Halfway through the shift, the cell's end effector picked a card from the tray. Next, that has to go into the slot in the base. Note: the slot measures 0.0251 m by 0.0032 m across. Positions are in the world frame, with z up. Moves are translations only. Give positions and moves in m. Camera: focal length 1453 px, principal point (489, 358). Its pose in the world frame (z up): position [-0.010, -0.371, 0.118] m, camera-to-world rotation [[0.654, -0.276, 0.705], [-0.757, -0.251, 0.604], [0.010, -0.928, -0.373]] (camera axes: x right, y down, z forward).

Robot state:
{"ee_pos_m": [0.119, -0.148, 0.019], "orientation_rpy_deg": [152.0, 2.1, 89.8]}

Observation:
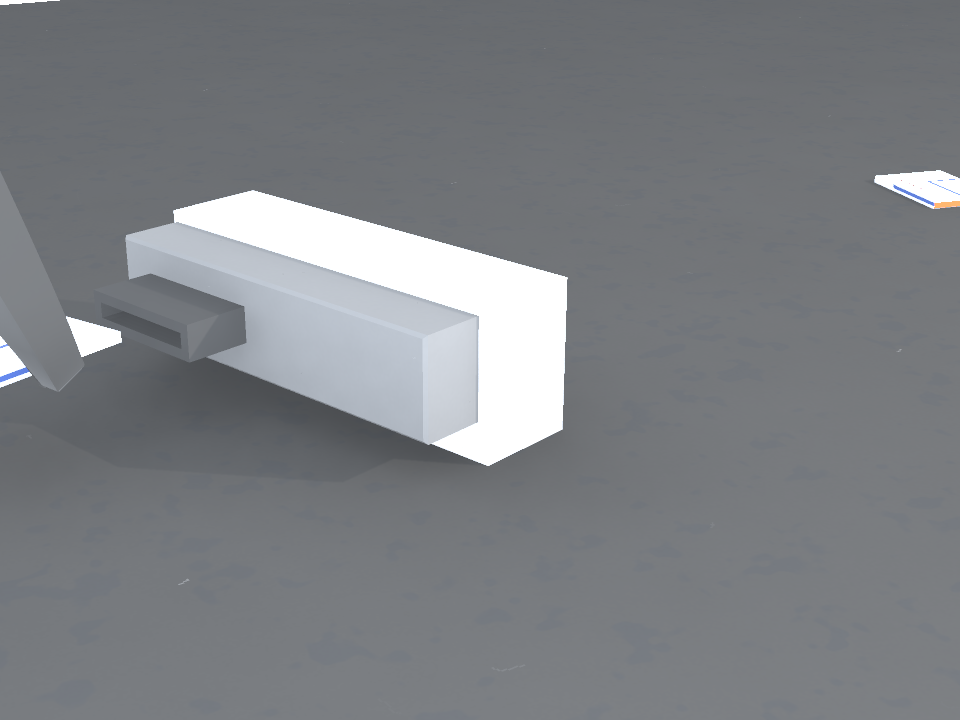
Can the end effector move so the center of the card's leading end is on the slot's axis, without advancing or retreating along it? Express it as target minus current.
[0.000, -0.003, -0.002]
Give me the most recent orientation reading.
[152.0, 2.1, 89.8]
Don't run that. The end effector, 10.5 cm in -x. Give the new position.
[0.014, -0.148, 0.019]
